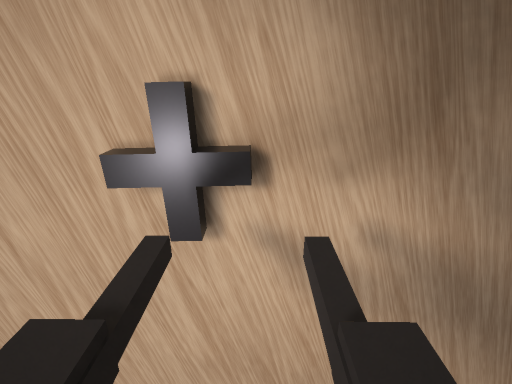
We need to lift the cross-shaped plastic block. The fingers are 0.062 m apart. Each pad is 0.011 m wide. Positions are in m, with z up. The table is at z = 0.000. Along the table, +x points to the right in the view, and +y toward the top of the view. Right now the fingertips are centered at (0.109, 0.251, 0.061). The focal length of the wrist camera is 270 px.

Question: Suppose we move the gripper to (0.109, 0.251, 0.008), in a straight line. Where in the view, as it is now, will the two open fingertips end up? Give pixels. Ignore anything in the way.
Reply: (195, 200) and (291, 200)

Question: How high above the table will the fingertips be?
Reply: 0.008 m

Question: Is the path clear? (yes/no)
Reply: no
